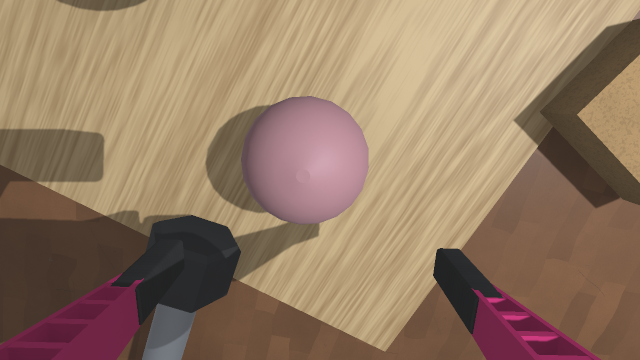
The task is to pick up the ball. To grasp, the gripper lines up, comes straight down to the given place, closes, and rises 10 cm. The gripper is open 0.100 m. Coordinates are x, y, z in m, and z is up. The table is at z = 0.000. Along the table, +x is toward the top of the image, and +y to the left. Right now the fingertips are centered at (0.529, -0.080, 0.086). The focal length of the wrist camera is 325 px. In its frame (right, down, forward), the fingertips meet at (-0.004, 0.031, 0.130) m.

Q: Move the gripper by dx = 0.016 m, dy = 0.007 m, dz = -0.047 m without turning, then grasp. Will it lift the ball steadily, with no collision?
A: Yes
